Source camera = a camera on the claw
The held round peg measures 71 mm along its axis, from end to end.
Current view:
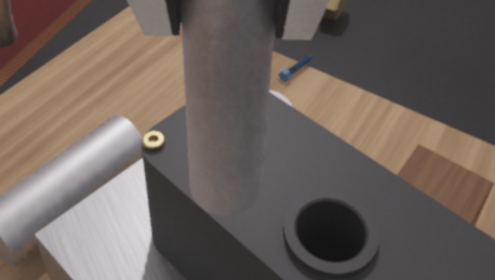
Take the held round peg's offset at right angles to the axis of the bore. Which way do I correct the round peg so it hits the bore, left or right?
right

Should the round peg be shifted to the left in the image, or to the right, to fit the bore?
It should be shifted to the right.

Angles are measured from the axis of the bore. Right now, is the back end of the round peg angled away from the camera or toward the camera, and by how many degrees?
Toward the camera, 2.4 degrees

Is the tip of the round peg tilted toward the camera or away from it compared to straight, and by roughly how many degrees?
Away from the camera, 2.4°
